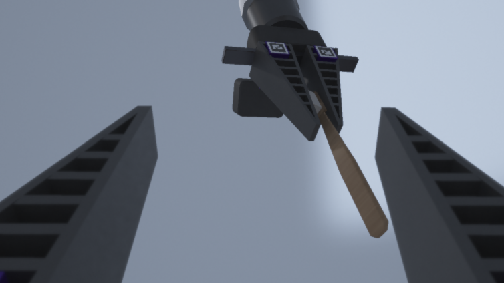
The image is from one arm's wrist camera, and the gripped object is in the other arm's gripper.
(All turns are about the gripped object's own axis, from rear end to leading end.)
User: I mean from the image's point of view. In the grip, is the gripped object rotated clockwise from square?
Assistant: yes
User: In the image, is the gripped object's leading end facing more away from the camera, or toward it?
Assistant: toward
